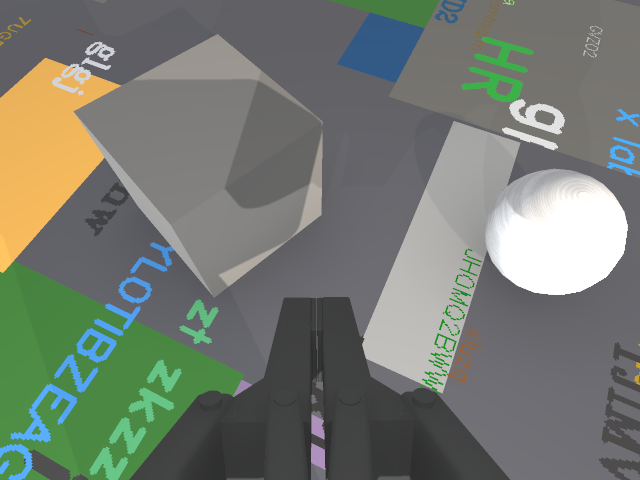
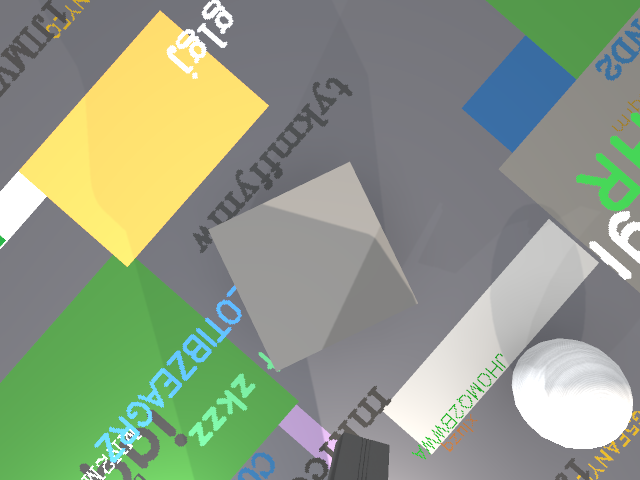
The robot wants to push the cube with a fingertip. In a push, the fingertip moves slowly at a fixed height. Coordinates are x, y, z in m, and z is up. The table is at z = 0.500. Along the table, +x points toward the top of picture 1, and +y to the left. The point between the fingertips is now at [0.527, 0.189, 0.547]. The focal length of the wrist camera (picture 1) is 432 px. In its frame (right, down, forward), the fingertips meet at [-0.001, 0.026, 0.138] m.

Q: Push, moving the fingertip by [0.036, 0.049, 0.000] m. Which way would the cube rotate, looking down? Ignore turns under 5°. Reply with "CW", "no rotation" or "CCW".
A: CW

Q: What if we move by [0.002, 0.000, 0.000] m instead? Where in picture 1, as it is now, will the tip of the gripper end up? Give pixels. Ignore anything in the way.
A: [316, 317]

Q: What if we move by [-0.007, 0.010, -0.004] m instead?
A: [284, 348]

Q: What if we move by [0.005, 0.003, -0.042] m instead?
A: [310, 341]

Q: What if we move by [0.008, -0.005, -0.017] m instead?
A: [330, 314]

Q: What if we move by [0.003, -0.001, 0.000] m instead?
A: [320, 313]

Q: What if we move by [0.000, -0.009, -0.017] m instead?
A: [341, 336]

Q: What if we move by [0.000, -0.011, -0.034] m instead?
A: [344, 348]

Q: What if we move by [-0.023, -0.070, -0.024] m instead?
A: [519, 407]
